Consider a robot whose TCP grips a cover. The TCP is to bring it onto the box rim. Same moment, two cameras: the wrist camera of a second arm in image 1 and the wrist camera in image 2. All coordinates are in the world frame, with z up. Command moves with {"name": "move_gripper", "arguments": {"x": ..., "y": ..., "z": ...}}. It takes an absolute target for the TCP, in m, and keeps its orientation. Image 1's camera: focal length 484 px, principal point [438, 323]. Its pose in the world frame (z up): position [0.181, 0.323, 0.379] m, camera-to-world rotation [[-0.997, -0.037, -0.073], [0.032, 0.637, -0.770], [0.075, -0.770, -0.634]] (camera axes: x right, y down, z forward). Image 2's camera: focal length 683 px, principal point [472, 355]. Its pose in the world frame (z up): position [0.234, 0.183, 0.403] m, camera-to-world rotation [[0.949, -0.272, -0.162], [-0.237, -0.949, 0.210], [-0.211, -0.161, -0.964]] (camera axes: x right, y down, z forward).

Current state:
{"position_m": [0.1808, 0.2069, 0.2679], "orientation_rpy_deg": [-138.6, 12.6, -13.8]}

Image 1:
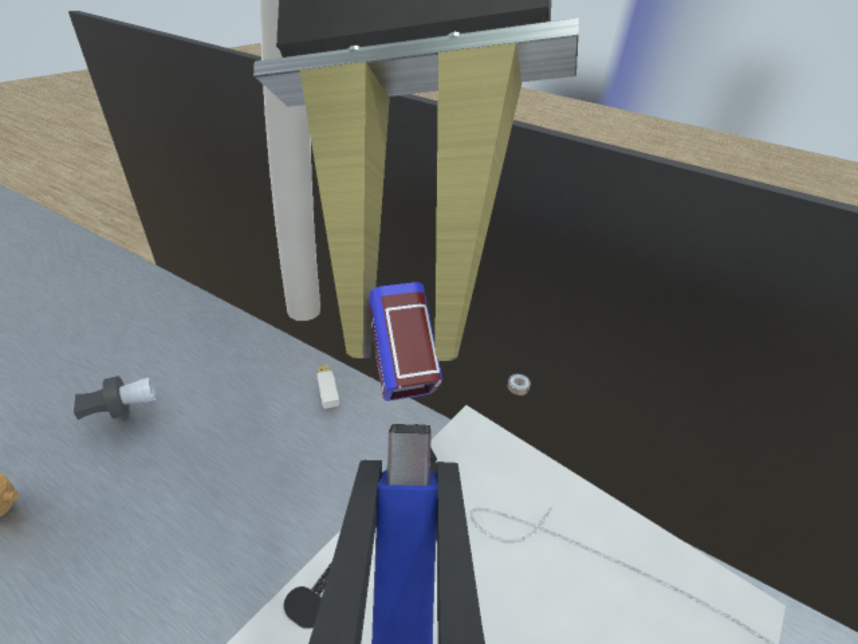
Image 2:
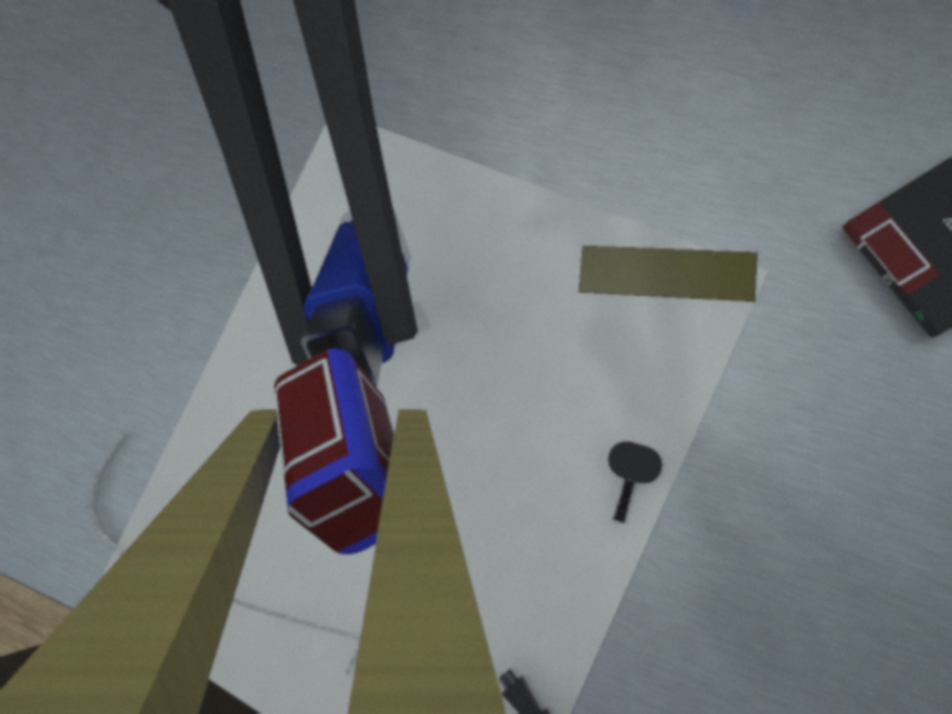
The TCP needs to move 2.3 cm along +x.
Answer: {"name": "move_gripper", "arguments": {"x": 0.2038, "y": 0.2069, "z": 0.2679}}
